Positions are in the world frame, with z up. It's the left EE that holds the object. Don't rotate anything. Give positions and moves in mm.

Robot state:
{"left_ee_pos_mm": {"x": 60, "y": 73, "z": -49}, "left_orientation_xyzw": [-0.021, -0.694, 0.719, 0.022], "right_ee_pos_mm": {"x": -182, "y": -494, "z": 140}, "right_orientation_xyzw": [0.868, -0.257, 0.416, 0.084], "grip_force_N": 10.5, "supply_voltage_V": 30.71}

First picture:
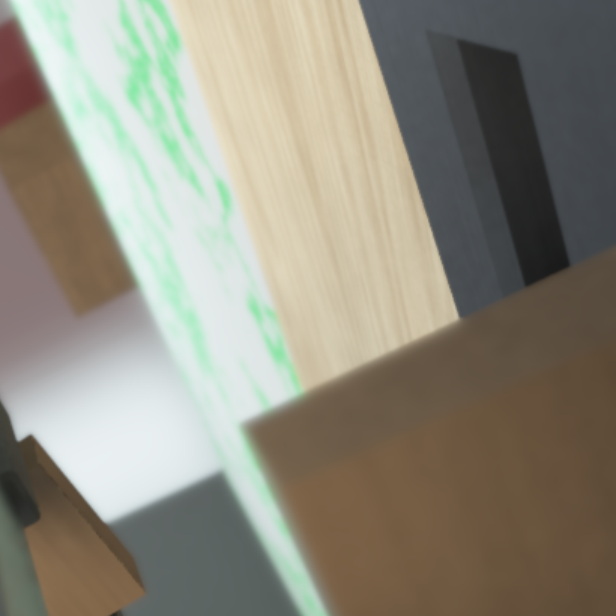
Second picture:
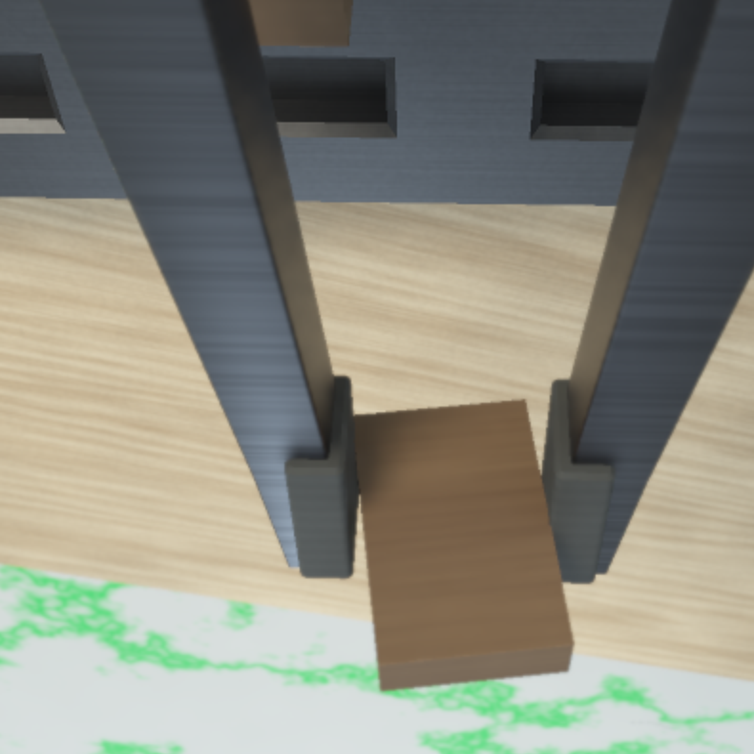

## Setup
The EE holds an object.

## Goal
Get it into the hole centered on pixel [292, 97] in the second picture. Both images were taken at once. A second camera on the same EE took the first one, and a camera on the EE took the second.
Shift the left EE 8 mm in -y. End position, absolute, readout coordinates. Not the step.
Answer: {"x": 60, "y": 65, "z": -49}
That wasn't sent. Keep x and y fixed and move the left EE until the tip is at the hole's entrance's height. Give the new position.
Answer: {"x": 60, "y": 73, "z": -84}
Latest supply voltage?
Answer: 30.71 V
